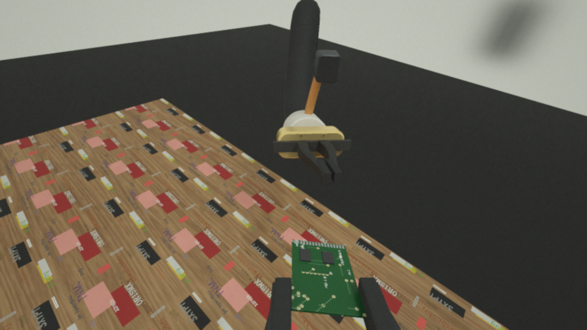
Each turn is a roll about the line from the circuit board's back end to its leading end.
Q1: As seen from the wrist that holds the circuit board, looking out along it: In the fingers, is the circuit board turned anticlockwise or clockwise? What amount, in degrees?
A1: Clockwise, 8°
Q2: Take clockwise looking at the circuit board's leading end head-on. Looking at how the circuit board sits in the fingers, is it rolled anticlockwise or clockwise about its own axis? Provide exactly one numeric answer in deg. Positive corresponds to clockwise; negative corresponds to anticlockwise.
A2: -8
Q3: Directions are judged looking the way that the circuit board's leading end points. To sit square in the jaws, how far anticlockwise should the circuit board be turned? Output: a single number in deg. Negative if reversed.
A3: 8
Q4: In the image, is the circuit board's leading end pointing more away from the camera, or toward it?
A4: Away
